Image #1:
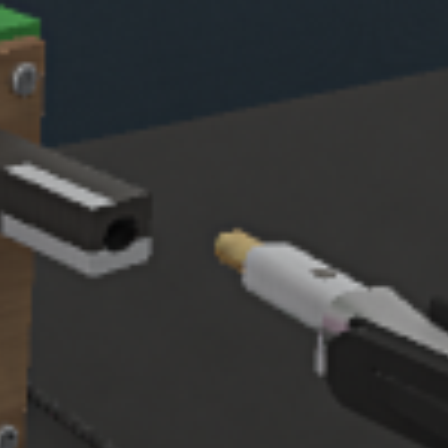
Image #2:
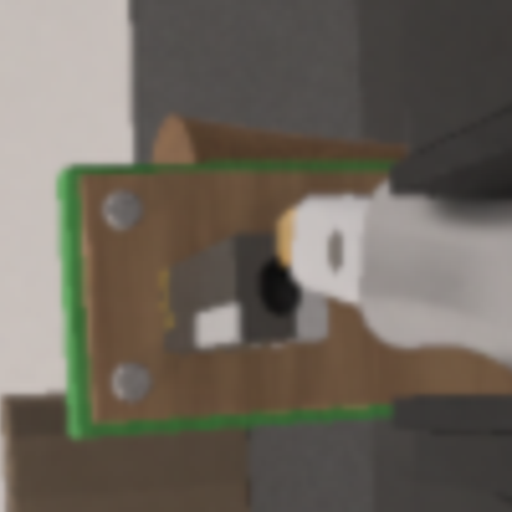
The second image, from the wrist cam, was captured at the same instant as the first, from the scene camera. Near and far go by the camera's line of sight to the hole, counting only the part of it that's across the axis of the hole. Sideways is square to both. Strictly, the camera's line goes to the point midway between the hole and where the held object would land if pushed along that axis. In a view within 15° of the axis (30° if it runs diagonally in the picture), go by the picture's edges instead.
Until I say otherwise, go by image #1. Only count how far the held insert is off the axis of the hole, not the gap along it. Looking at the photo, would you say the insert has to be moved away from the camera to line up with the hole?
No

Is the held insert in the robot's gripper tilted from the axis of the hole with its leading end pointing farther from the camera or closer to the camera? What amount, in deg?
9 deg farther

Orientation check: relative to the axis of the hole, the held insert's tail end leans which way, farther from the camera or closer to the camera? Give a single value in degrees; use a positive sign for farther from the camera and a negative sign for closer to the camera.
-9

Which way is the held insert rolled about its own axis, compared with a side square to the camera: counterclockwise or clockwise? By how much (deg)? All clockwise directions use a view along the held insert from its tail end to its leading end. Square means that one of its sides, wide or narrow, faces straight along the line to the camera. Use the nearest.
Can't tell exactly from this view: somewhere between 14 deg counterclockwise and 54 deg counterclockwise. A closer look or another angle would help.

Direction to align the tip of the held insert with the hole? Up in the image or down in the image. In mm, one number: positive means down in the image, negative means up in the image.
+5.0

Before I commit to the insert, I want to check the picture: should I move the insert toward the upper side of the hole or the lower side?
Move it toward the lower side in the picture.
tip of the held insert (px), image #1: [230, 245]
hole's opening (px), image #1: [120, 234]
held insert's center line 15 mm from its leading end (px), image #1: [291, 280]
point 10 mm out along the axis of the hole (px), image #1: [166, 255]
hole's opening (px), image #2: [281, 286]
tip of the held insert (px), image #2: [297, 237]
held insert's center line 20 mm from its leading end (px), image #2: [366, 250]
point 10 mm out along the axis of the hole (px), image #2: [307, 278]
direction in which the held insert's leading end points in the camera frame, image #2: [-0.29, -0.16, 0.94]
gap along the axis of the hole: 19.6 mm
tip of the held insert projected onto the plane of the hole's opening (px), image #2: [246, 258]
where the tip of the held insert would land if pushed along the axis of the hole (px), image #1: [138, 205]
